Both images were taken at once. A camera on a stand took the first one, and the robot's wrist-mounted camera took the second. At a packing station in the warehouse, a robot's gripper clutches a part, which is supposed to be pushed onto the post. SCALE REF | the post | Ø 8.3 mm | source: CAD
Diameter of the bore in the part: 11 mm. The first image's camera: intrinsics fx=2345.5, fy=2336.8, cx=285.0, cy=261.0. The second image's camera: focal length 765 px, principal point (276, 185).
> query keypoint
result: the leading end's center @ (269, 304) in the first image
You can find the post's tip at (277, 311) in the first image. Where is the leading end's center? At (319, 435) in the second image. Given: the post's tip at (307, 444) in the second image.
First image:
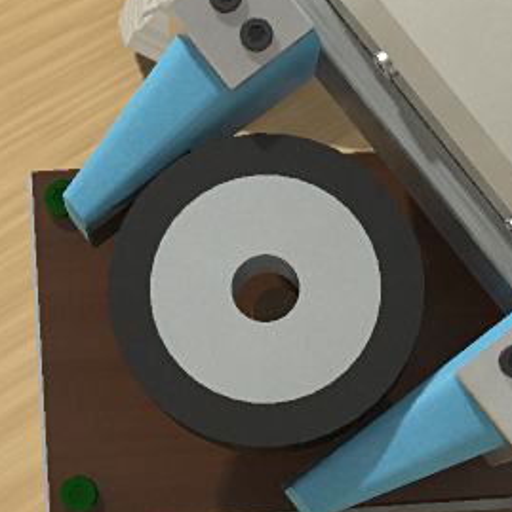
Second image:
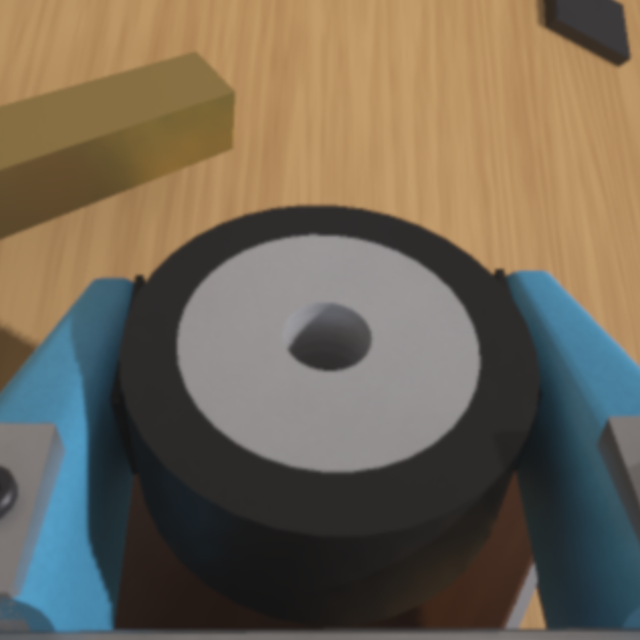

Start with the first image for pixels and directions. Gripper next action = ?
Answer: Tilt the part's rear end 2.8° right, pivoting on its leading end. Shift the part 1.4 mm right and 1.0 mm down in the image. Then push it straight on.
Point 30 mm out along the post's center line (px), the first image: (282, 291)
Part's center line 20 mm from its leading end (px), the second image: (326, 341)
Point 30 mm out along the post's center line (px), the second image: (305, 301)
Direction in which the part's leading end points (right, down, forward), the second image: [-0.01, 0.79, 0.62]
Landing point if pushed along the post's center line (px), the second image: (319, 441)
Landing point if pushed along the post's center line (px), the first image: (268, 305)
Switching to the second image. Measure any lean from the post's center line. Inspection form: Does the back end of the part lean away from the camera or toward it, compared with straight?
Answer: The back end leans 1.6° away from the camera.
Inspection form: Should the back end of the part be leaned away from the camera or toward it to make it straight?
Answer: The back end should be leaned 1.6° toward the camera.
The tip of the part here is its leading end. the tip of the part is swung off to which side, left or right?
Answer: left
